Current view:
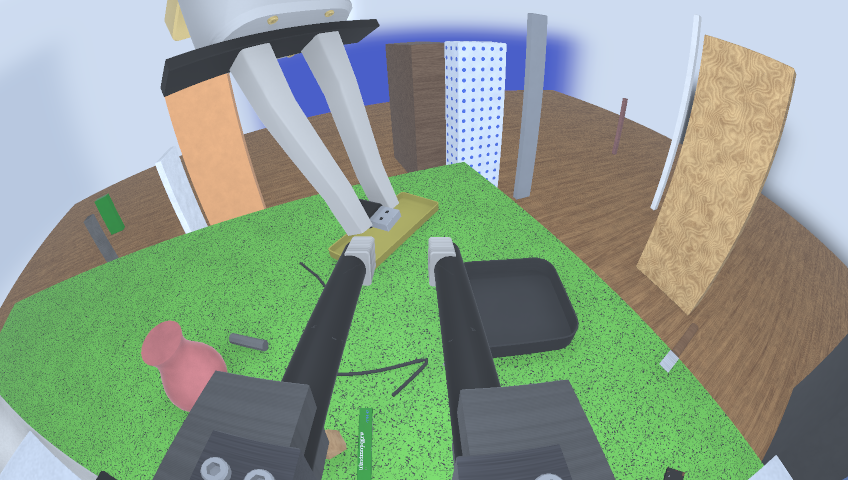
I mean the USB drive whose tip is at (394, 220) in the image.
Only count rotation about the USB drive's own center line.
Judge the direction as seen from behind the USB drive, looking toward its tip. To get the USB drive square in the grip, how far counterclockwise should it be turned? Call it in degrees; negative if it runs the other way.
11.2
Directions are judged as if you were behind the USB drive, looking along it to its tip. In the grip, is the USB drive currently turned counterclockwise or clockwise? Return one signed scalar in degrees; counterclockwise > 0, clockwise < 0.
-11.2
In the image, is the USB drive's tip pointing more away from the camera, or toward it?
toward
